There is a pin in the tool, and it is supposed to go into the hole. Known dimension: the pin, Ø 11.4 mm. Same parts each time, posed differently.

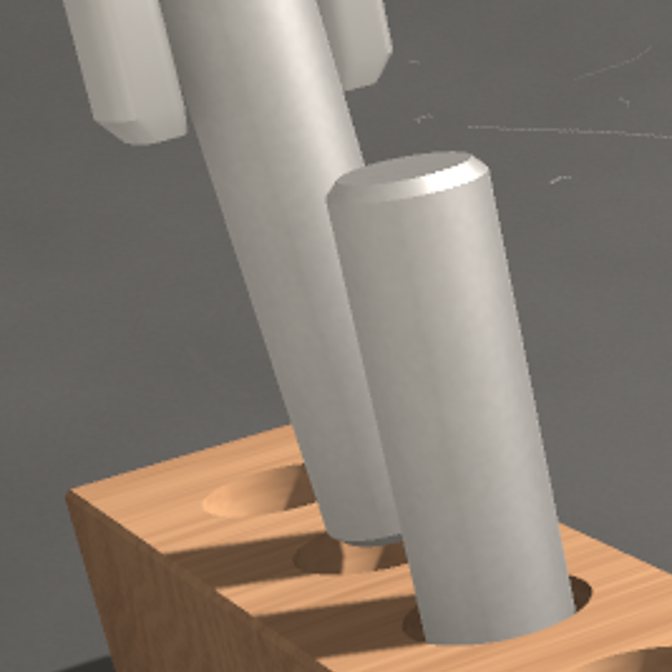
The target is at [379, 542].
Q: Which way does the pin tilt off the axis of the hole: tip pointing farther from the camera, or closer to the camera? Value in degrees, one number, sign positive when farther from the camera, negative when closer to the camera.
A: 2.1
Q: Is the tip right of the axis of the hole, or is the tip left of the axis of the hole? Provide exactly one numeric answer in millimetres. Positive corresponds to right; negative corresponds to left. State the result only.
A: 1.8
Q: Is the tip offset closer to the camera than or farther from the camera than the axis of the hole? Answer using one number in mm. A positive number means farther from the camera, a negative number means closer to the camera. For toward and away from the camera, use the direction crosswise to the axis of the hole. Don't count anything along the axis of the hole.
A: -0.7
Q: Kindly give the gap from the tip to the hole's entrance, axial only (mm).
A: 1.6

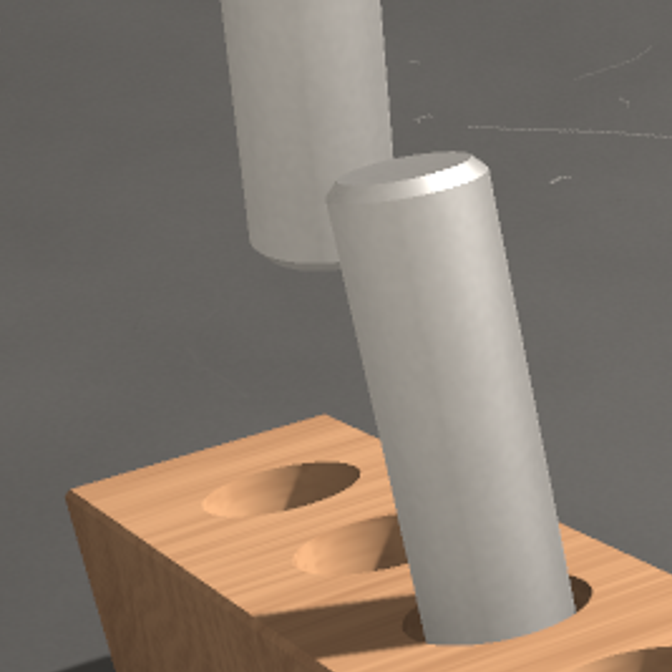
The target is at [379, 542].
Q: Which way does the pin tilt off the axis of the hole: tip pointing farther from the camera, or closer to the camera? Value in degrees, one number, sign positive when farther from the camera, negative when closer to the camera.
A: 11.0
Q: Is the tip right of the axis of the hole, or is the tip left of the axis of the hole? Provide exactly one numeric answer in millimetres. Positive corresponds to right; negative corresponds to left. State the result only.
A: 1.2
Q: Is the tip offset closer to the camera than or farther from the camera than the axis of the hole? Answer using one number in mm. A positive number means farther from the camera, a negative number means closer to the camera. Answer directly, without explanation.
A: -2.1
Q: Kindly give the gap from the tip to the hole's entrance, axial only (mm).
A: 24.5

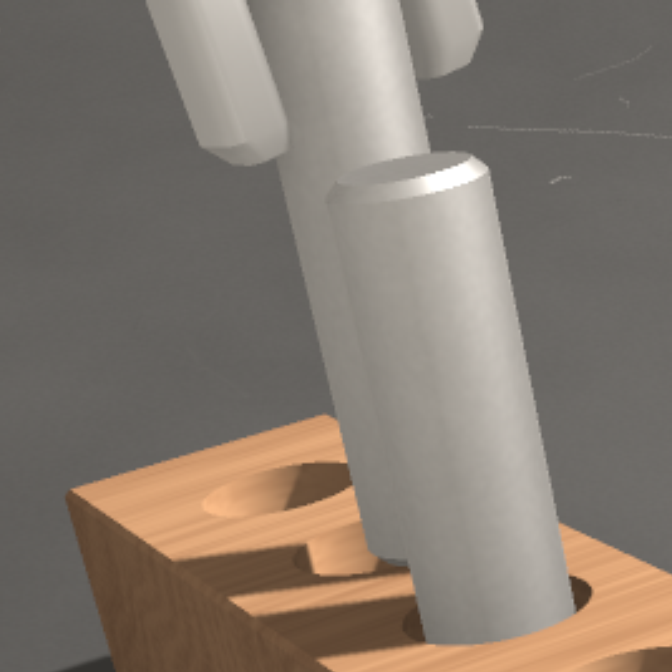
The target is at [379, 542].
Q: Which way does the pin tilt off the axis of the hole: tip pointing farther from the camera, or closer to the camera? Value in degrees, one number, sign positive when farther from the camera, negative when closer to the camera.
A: 0.0
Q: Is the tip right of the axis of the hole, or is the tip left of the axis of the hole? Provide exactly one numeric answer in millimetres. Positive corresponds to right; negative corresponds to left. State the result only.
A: 4.8
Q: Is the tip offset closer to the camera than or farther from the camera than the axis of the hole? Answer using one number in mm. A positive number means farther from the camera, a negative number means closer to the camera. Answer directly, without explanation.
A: -4.6
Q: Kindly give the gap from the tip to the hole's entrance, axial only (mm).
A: 0.1

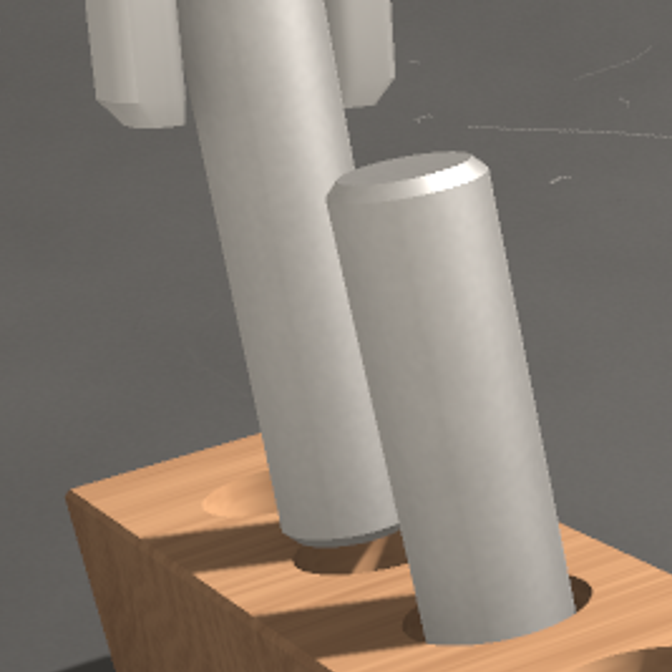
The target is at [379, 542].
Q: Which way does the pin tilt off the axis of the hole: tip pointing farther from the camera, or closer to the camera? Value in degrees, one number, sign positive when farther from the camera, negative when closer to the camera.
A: -0.3
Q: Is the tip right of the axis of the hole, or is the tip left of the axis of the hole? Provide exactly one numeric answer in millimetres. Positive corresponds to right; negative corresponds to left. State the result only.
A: -2.0
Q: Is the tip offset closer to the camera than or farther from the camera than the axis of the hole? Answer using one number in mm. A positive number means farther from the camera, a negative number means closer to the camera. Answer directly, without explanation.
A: 4.5
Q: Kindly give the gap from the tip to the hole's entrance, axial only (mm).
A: 0.3

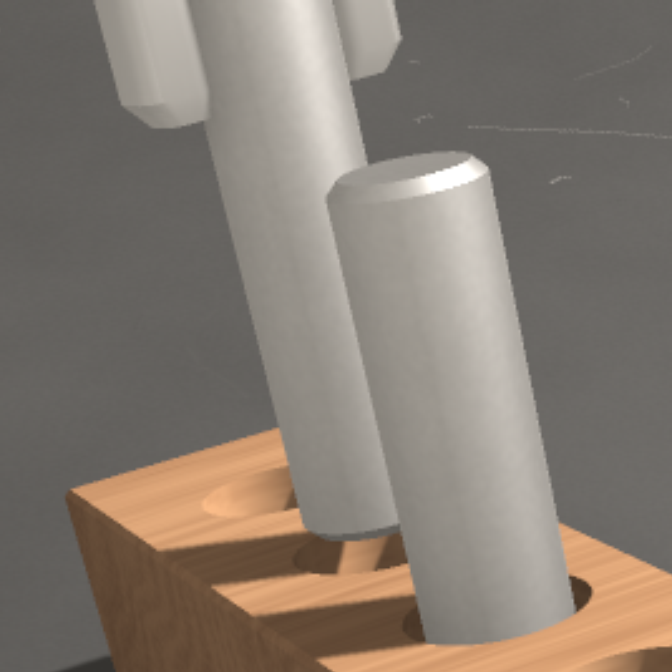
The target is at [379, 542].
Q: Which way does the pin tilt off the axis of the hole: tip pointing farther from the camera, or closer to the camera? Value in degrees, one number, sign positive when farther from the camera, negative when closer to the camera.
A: 0.0
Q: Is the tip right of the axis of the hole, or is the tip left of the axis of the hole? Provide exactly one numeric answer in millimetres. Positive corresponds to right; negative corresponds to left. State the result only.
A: 0.0
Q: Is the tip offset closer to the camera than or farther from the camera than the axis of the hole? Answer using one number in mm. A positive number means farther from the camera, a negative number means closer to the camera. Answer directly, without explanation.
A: 0.0
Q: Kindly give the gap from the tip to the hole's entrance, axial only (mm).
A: 1.9

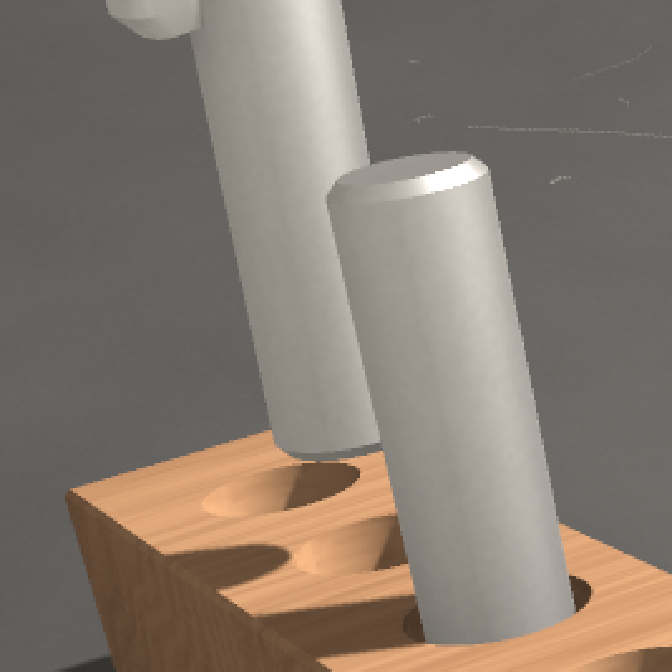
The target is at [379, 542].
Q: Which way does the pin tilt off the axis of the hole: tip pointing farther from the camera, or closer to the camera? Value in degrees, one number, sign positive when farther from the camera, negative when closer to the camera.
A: -0.4
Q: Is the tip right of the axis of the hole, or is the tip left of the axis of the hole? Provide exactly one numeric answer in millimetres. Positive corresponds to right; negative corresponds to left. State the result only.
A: -0.7
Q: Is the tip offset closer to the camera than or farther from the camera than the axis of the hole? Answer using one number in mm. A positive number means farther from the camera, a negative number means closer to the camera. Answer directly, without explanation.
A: -1.3
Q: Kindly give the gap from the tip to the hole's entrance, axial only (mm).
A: 9.0

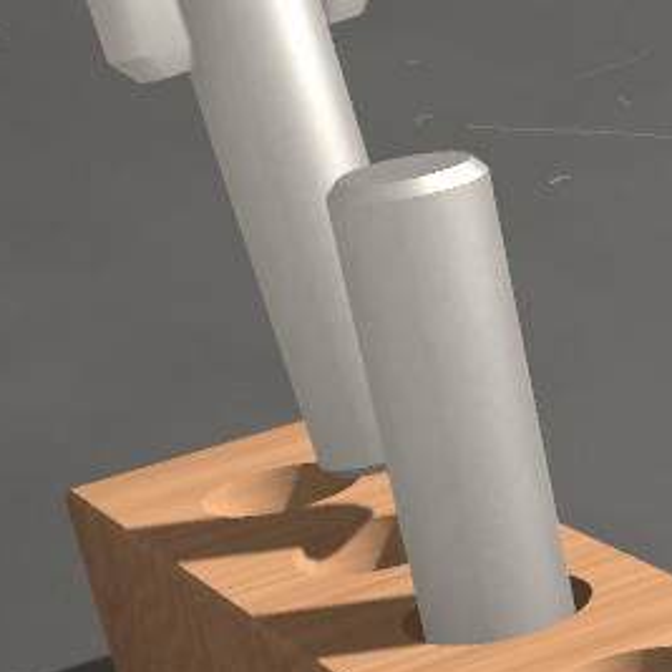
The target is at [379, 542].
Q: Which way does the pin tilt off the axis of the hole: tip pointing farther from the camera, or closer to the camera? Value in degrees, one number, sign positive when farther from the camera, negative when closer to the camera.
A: -2.1
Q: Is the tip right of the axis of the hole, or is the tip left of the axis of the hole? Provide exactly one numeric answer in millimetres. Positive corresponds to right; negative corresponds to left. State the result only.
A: 2.3
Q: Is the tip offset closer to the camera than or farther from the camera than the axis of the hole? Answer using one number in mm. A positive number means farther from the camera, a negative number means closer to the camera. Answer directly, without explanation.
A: 6.7
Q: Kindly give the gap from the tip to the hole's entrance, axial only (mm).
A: 5.0

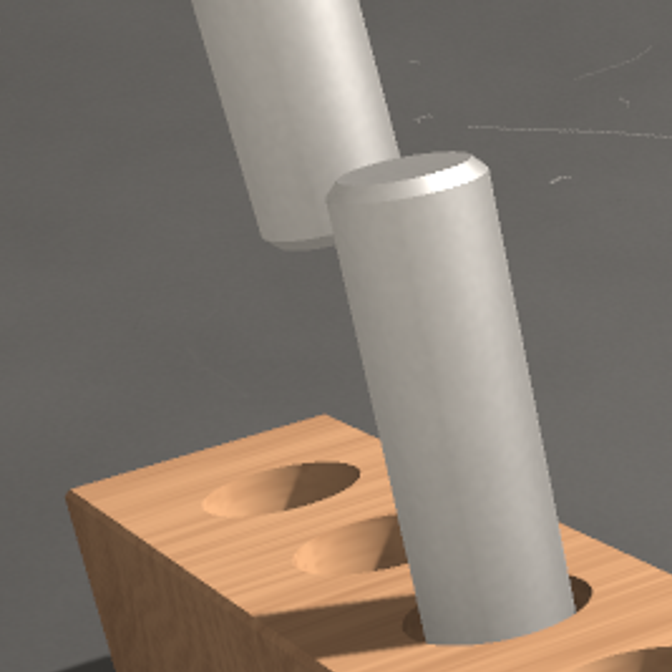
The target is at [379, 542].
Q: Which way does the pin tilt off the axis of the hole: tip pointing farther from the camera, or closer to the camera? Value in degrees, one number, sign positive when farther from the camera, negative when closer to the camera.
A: 1.0
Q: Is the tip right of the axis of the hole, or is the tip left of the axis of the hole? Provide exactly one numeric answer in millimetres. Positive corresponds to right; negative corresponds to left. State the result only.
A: 2.5
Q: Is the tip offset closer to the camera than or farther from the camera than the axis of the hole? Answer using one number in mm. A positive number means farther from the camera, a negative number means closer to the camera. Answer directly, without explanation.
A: -8.7
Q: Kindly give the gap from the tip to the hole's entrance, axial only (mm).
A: 26.7
